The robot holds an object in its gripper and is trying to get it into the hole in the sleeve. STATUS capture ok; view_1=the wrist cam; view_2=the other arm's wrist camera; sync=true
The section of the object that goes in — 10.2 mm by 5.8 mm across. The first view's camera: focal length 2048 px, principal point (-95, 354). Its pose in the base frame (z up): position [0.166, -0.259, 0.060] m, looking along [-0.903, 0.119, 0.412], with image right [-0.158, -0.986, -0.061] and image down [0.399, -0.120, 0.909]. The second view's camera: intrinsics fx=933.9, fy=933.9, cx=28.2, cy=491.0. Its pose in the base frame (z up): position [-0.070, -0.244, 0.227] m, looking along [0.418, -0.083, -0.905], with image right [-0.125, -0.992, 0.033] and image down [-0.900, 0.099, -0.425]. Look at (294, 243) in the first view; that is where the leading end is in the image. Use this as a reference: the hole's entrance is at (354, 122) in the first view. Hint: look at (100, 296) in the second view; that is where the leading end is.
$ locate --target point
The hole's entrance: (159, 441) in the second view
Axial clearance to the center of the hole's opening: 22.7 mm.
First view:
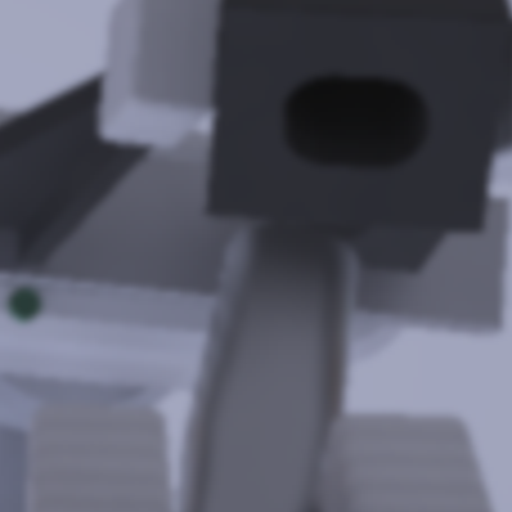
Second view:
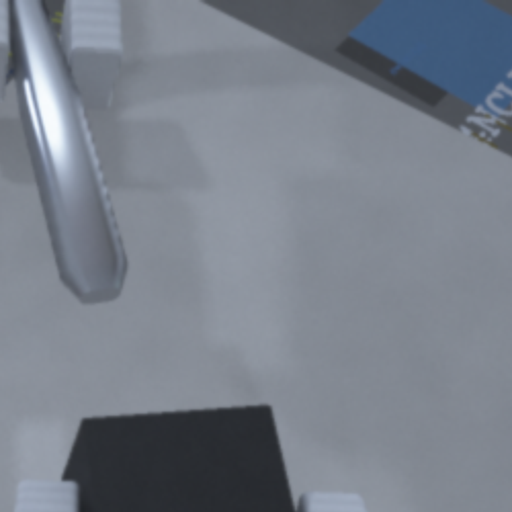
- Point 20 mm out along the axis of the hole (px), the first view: (361, 216)
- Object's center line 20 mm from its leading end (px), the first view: (276, 354)
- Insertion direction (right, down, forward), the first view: [0.16, -0.48, 0.86]
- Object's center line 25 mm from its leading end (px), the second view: (64, 159)
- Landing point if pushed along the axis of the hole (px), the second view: (124, 440)
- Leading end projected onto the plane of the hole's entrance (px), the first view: (294, 133)
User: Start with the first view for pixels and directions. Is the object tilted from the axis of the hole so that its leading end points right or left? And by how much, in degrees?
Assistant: Right, 4°
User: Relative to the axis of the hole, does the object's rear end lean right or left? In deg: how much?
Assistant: Left, 4°
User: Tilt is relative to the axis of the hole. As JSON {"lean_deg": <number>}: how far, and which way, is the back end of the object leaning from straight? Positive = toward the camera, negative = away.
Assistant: {"lean_deg": 2}
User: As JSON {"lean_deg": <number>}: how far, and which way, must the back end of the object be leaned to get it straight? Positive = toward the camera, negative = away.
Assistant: {"lean_deg": -2}
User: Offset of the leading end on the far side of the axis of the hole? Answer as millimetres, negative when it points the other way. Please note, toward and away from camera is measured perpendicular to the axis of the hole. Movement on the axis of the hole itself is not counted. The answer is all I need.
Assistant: +0.8
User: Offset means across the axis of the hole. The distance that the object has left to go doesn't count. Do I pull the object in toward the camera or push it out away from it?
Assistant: Pull it in toward the camera, 0.8 mm.
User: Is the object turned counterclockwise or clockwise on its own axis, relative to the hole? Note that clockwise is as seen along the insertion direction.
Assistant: Clockwise
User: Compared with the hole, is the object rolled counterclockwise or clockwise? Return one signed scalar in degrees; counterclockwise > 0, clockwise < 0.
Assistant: -4
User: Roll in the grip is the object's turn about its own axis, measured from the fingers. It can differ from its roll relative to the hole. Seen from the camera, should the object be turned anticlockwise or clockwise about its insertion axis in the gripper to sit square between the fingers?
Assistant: Anticlockwise
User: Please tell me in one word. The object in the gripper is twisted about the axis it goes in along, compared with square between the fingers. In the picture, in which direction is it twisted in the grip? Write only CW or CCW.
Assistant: CW
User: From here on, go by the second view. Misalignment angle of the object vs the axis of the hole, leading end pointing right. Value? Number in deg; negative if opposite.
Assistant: +4
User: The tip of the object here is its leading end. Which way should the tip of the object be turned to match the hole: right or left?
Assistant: Left
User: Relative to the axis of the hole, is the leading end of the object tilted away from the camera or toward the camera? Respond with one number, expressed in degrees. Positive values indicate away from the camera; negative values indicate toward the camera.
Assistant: -1
